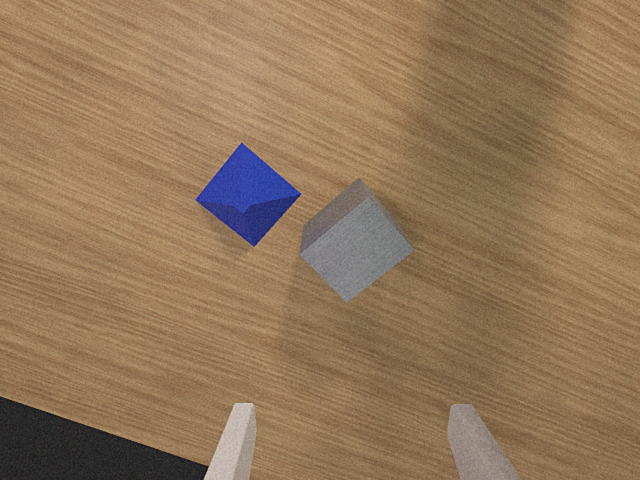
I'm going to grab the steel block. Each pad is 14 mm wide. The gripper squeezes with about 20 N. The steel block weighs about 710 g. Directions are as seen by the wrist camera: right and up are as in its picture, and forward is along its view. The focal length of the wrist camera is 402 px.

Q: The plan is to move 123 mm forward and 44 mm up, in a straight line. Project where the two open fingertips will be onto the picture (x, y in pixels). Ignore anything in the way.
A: [286, 265] and [388, 265]

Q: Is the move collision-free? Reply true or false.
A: true
